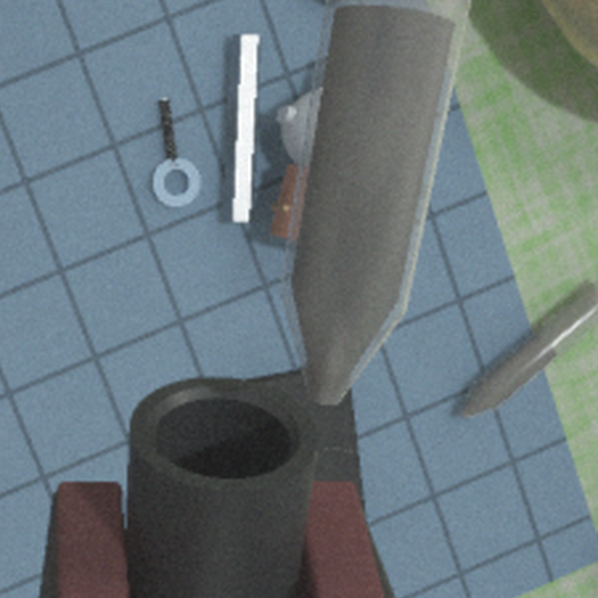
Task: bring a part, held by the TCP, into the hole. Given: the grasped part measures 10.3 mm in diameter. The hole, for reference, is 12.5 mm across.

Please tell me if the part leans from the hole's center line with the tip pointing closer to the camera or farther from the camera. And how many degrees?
closer, 8°

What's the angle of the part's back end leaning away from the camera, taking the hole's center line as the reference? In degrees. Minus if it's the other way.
8

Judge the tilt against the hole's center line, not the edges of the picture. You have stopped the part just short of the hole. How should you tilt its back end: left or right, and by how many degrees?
Left, 2°

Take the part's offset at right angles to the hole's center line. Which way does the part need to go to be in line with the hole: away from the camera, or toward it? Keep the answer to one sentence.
It needs to go away from the camera.

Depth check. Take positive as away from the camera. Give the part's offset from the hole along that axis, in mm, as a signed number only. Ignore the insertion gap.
-4

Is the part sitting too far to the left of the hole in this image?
No

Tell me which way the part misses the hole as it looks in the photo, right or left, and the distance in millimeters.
Right, 8 millimeters

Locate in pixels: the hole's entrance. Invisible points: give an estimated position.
x=223, y=430

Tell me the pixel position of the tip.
x=324, y=397

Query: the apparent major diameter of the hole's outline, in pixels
136 px

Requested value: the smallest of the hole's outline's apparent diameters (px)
81 px

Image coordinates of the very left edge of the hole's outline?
x=156, y=421

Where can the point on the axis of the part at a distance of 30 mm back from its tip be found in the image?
x=389, y=44

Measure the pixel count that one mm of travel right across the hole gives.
10.9

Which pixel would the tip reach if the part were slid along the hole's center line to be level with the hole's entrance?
x=314, y=467

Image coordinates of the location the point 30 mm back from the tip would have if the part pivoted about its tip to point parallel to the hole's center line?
x=374, y=60
